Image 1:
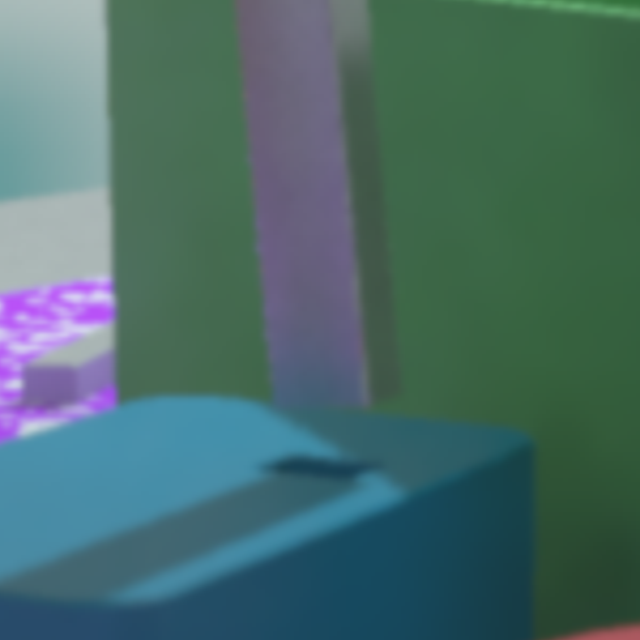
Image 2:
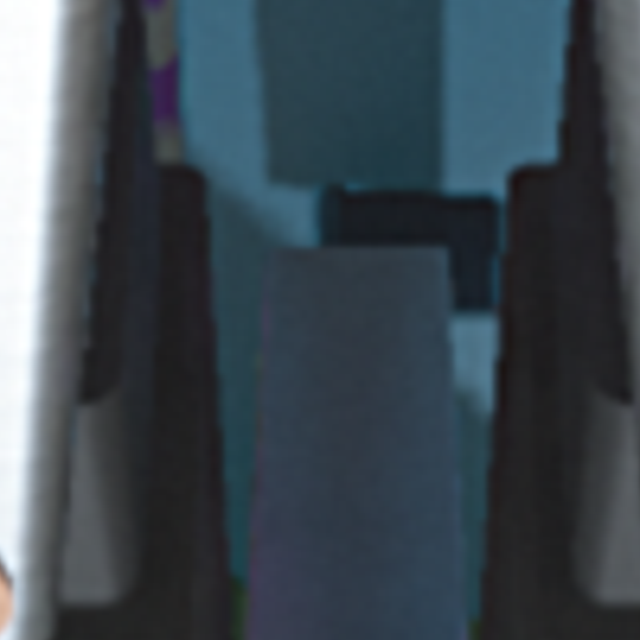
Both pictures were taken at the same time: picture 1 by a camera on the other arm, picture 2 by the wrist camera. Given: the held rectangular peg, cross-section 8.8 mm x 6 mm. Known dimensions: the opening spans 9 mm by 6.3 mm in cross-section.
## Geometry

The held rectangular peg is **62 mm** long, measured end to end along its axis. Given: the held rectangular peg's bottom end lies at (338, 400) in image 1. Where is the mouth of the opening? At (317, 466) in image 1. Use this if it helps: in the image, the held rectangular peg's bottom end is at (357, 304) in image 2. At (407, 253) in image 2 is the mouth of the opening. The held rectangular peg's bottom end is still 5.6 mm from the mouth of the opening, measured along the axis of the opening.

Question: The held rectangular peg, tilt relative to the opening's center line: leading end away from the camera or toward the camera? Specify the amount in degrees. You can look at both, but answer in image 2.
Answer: 1° away

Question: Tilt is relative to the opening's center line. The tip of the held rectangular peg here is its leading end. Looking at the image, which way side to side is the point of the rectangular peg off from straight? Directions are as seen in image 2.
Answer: Left

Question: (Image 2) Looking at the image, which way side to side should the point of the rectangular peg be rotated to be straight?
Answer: Right

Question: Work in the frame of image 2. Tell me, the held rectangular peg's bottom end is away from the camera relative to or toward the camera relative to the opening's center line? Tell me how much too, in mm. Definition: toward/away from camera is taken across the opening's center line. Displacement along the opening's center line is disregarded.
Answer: 0 mm

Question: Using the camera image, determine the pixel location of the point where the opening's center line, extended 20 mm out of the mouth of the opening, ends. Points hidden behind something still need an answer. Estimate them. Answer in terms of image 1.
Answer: (314, 221)

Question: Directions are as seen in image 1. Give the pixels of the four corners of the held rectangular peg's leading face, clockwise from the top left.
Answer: (272, 407), (310, 394), (404, 393), (367, 407)

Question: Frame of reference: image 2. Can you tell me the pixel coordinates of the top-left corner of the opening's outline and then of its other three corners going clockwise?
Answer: (317, 190), (499, 197), (495, 315), (318, 307)

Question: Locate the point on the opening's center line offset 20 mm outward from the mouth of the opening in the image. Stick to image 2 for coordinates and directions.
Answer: (372, 454)

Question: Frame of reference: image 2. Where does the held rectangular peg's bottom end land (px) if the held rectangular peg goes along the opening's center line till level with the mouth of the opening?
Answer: (367, 252)

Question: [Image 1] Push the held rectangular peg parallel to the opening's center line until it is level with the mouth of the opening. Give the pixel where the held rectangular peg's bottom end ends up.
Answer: (339, 468)

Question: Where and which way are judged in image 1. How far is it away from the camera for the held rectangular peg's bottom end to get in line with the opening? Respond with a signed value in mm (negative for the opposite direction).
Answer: 1

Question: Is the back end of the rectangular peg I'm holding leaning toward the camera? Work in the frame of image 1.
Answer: No.

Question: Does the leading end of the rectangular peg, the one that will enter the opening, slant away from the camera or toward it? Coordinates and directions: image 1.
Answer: toward

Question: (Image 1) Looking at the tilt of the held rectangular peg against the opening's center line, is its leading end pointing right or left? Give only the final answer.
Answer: right
